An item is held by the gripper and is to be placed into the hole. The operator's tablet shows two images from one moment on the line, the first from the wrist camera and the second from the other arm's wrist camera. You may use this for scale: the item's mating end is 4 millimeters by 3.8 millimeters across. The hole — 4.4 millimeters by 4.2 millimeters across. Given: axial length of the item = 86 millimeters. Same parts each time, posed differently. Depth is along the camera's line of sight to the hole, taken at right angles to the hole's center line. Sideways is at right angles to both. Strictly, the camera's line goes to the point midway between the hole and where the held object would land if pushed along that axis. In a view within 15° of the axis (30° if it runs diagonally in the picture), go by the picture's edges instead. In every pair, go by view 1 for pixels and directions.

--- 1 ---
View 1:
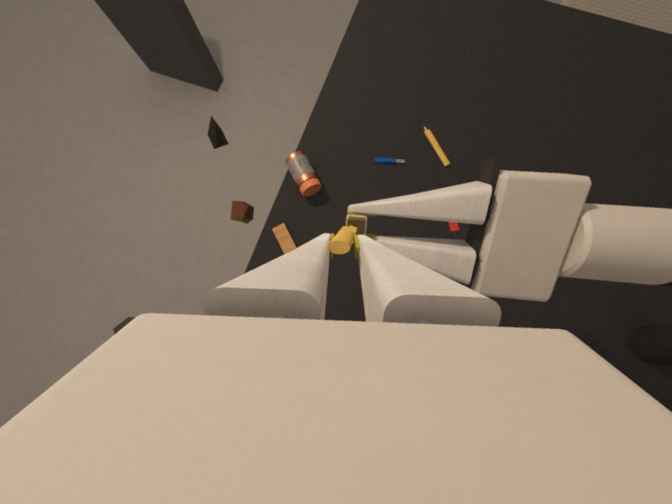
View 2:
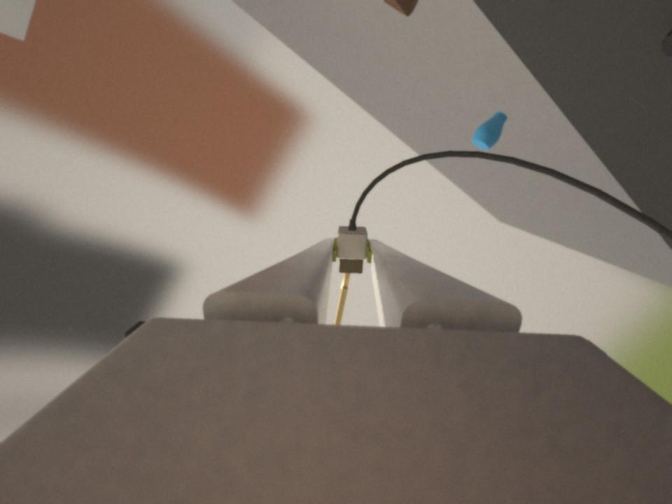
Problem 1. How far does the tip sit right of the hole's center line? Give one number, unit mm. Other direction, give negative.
-4
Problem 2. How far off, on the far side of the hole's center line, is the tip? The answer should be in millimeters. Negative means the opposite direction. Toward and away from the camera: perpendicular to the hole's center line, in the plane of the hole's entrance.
-1
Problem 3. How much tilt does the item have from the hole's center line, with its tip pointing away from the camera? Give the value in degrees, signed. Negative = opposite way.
+8
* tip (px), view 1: (351, 227)

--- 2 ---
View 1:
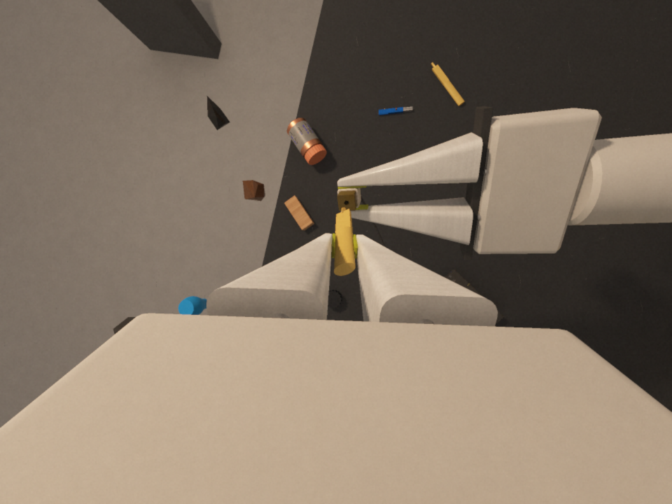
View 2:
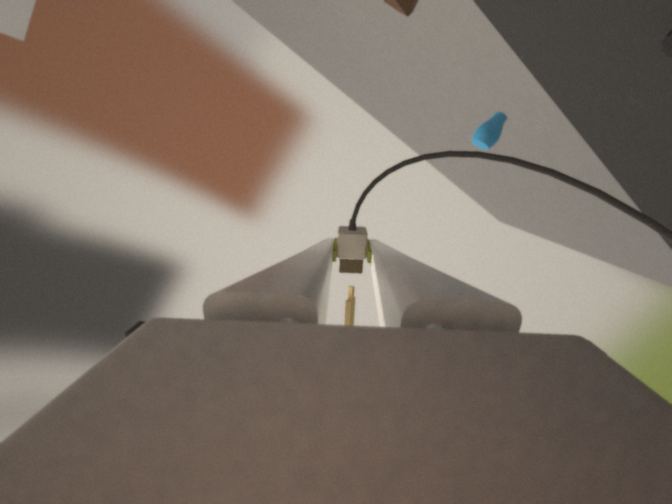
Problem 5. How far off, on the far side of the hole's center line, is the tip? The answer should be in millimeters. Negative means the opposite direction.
+1
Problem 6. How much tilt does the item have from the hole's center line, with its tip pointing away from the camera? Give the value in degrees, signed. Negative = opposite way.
+5
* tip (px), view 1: (343, 209)

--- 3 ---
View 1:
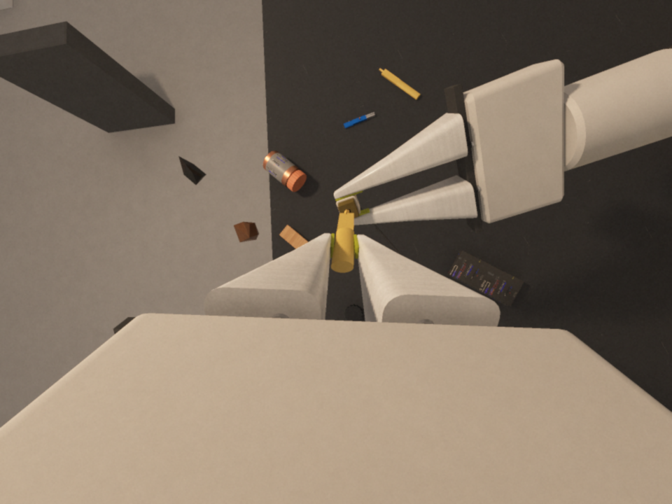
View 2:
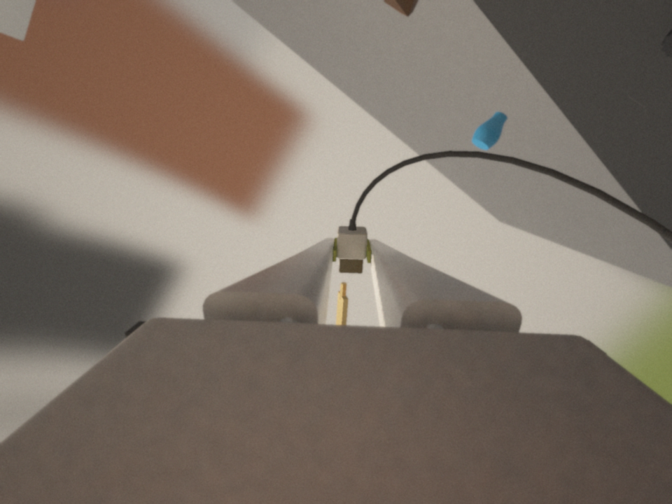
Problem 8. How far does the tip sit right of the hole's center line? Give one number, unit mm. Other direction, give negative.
-1
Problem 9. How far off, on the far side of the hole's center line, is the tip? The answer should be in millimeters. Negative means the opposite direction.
-3
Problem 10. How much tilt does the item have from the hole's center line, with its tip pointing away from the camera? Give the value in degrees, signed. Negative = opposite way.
+1
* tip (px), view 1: (347, 211)
